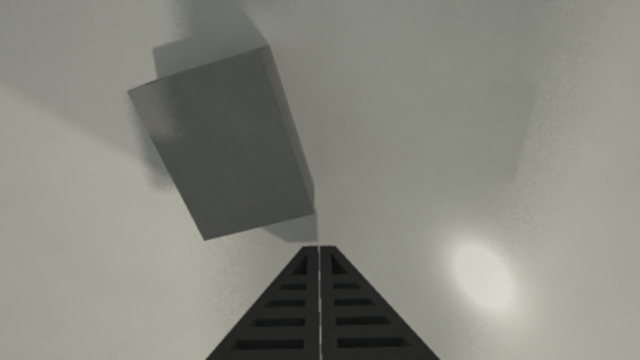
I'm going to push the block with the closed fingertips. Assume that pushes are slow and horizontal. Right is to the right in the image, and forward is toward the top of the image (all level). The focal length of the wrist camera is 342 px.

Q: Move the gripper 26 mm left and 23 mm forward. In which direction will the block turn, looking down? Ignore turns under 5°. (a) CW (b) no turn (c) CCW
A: a
